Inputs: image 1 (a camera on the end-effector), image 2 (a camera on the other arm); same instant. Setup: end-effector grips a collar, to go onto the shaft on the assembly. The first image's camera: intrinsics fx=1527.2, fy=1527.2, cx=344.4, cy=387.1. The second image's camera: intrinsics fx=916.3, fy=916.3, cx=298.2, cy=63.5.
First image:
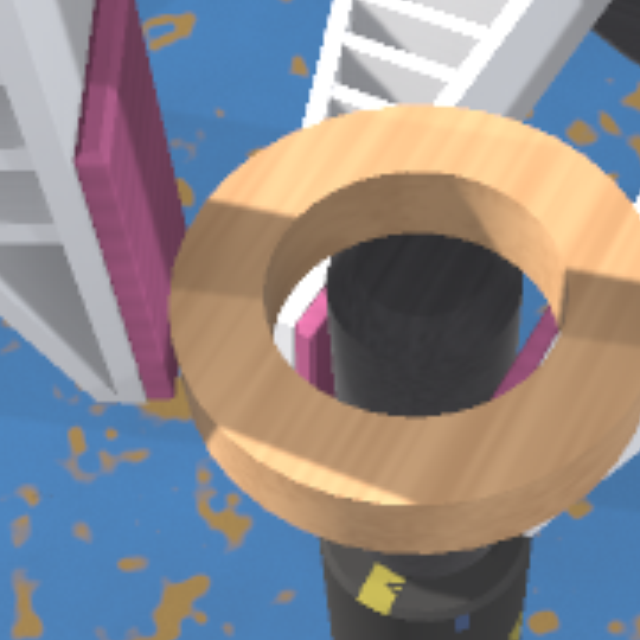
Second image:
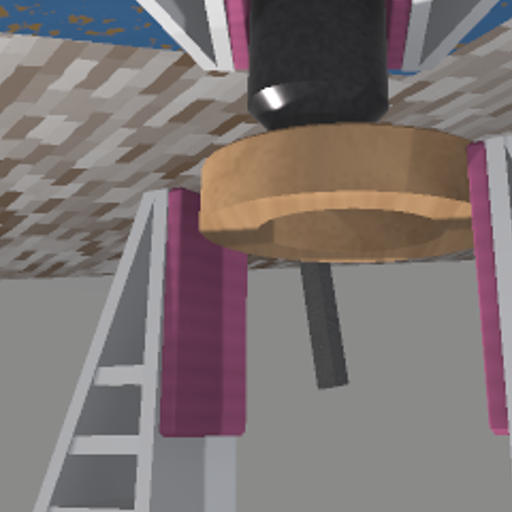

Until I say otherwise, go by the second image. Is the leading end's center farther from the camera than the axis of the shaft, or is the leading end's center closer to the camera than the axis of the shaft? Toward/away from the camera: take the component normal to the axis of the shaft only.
Farther
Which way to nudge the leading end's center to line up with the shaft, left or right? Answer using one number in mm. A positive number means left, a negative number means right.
2.8
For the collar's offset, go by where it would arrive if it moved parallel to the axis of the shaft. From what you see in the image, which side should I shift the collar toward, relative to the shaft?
The left
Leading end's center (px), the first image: (415, 346)
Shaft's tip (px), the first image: (423, 261)
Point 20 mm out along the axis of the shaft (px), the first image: (422, 17)
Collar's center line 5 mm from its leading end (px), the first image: (415, 294)
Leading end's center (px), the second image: (349, 171)
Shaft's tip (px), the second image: (317, 129)
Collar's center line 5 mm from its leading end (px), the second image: (350, 224)
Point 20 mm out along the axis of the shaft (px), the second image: (318, 373)
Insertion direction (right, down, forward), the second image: [0.01, -0.92, 0.40]
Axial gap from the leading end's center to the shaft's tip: 1.6 mm
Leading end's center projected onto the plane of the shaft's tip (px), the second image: (349, 154)
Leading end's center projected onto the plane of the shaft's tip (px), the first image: (415, 361)
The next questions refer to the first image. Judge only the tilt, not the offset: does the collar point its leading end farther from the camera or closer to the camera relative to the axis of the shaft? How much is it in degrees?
0 deg
